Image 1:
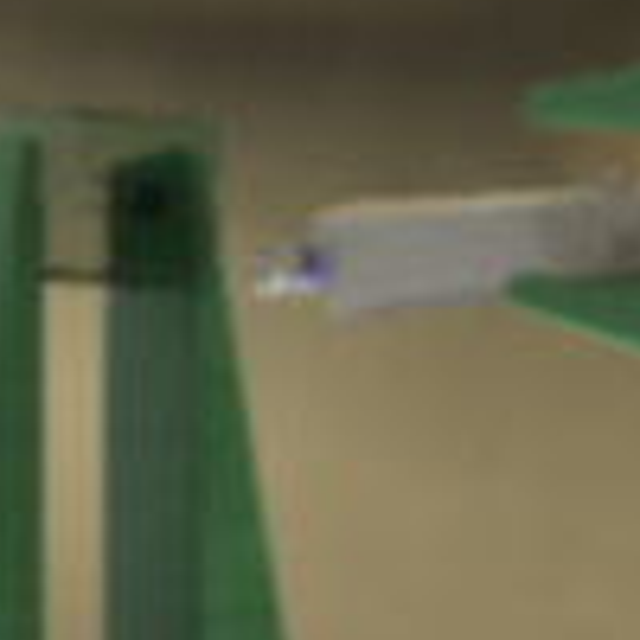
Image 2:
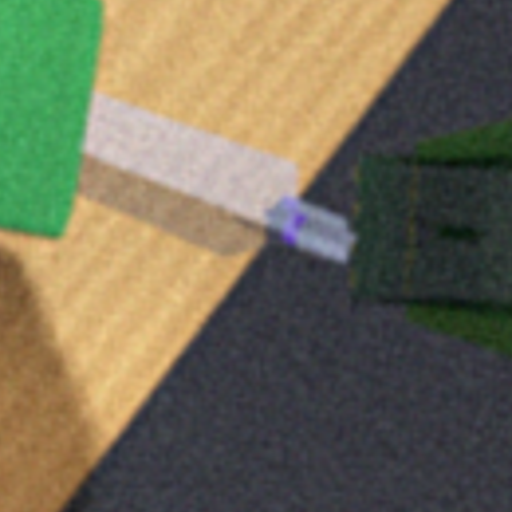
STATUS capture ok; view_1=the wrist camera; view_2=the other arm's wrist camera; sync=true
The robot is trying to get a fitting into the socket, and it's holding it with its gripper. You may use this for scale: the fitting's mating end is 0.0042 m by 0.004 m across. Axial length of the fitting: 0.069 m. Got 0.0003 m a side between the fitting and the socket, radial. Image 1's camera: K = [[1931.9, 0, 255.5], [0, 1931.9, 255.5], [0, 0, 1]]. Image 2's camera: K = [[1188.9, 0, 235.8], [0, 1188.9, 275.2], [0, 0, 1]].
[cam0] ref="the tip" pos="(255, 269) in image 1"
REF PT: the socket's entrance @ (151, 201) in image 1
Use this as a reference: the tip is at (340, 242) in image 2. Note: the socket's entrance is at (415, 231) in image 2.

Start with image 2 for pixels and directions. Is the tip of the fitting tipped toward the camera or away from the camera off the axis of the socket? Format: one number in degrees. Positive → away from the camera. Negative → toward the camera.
-9

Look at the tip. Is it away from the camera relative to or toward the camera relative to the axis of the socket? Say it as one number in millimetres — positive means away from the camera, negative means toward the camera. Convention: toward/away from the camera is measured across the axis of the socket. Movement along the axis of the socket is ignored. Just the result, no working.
-4.9

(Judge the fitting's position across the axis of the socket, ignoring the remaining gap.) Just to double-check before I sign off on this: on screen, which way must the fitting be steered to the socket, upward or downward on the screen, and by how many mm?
Upward, 1.5 mm

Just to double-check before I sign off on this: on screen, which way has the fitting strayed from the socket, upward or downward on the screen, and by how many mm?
Downward, 1.5 mm

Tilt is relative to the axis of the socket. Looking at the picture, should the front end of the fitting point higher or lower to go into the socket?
higher

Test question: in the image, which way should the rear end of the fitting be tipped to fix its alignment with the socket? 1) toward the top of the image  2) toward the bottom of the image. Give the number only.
2

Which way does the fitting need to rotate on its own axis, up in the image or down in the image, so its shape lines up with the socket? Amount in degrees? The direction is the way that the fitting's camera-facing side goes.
Hard to tell from this view: probably between 11° down and 39° down. A closer look or another angle would help.
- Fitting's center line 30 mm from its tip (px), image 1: (539, 242)
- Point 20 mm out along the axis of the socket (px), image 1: (264, 213)
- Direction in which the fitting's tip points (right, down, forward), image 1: [-0.73, 0.08, 0.68]
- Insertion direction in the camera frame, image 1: [-0.54, -0.08, 0.84]
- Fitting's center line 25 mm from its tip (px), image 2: (131, 161)
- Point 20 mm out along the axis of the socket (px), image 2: (307, 225)
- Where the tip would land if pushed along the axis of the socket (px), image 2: (454, 246)
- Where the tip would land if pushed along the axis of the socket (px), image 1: (134, 251)
